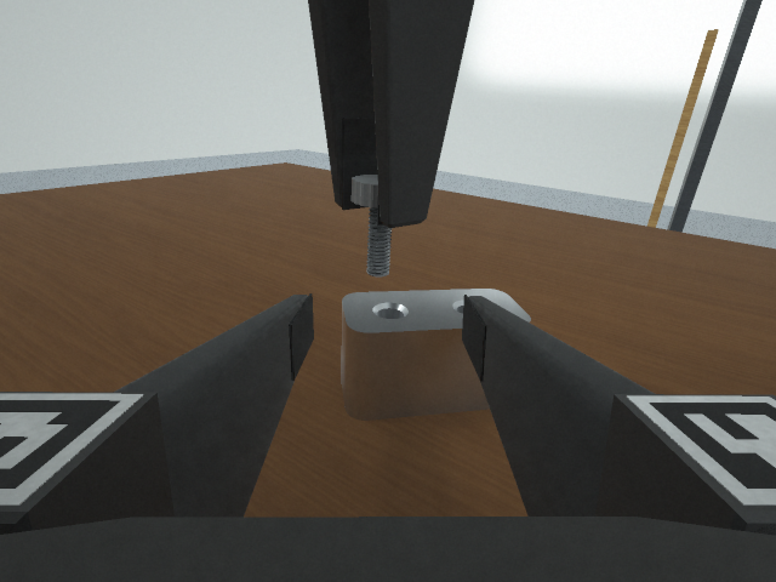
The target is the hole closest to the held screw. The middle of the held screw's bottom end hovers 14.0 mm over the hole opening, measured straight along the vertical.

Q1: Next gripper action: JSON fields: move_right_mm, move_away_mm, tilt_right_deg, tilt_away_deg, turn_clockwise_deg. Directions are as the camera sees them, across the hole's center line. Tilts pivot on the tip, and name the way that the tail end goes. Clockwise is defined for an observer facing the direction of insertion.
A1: {"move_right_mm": 5.1, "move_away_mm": -0.3, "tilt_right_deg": 0, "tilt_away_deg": 0, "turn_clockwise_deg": 0}
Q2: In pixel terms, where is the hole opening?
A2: (390, 310)
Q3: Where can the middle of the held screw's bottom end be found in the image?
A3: (377, 272)
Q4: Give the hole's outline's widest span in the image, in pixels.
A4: 27 px
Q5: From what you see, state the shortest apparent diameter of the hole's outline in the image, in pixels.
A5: 12 px
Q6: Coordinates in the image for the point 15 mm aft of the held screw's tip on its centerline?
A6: (379, 230)
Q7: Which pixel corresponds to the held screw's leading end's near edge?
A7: (377, 277)
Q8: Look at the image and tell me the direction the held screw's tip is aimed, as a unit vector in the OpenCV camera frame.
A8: [-0.06, 0.91, 0.40]
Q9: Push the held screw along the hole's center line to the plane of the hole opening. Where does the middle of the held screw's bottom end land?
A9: (376, 309)
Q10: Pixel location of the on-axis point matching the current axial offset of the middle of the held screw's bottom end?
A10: (392, 274)
